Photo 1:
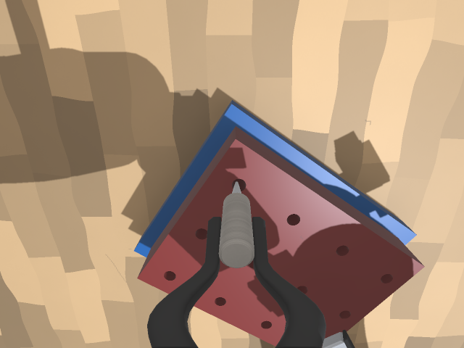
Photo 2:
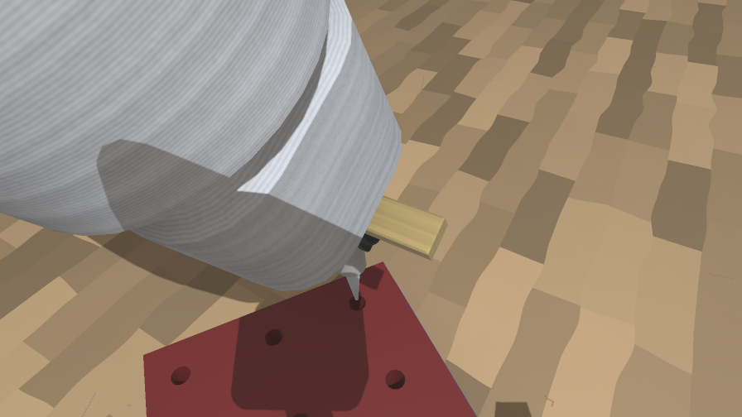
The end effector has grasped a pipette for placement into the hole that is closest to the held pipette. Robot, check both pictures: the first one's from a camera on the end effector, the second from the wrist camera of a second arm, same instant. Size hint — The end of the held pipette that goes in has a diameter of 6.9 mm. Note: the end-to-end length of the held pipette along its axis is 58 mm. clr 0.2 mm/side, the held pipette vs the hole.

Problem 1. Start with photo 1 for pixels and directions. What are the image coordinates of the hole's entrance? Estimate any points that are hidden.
(238, 185)
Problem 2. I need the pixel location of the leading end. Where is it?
(236, 182)
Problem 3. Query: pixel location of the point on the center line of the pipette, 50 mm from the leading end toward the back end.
(236, 241)
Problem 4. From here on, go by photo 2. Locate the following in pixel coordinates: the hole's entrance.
(357, 303)
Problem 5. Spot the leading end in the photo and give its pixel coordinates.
(356, 299)
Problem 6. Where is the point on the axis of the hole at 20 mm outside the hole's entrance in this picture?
(352, 274)
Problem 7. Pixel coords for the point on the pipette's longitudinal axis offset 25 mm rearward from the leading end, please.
(350, 262)
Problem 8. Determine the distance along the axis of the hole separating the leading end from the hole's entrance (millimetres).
0.2 mm
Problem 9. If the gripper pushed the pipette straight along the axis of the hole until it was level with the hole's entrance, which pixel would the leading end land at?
(356, 299)
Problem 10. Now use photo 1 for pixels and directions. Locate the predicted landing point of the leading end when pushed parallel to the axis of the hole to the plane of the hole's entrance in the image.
(236, 182)
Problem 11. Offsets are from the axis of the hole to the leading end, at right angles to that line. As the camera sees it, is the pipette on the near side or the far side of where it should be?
the near side
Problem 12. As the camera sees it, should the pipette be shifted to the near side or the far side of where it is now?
the far side
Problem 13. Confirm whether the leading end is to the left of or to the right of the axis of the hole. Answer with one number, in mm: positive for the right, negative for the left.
-1.2
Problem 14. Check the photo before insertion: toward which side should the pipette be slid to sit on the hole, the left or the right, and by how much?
The right, 1.2 mm
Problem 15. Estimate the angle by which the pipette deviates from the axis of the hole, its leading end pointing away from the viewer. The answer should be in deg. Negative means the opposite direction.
0
